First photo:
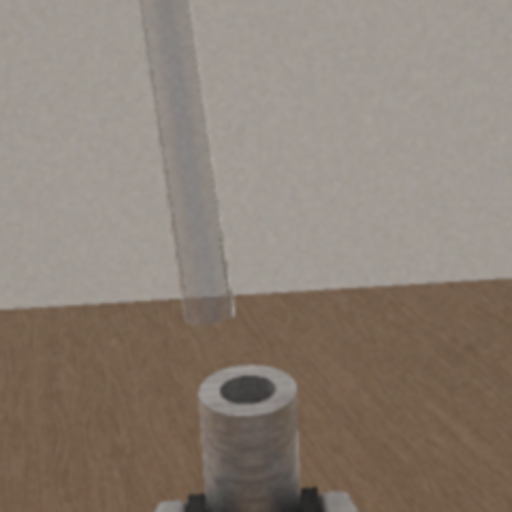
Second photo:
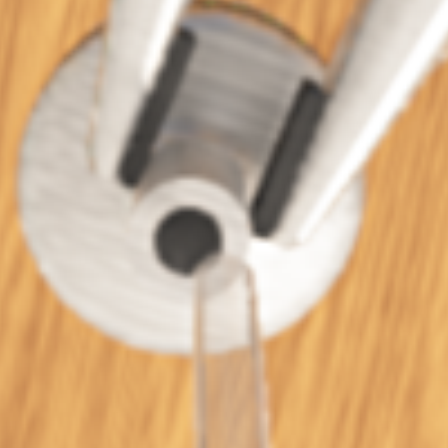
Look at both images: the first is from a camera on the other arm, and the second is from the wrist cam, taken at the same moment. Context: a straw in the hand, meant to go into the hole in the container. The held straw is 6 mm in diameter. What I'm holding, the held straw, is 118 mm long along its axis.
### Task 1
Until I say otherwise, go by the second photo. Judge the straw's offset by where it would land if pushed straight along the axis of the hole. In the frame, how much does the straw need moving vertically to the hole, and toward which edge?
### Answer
2.3 mm, toward the top edge
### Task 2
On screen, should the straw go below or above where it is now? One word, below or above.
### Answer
above
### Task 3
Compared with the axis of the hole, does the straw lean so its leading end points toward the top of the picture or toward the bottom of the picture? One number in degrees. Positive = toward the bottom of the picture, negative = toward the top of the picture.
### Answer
-12
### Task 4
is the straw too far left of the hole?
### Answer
no
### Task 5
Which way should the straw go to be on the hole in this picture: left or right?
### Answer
left
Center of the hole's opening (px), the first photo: (247, 389)
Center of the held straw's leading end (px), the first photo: (210, 317)
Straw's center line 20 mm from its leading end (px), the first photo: (186, 154)
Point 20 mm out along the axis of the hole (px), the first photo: (240, 239)
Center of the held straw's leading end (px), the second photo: (225, 283)
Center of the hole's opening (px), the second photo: (188, 241)
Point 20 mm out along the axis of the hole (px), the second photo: (186, 279)
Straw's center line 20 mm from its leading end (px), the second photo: (228, 372)
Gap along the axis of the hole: 9.7 mm
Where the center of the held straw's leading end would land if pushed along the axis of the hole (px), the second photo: (224, 265)
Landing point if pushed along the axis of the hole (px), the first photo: (214, 387)
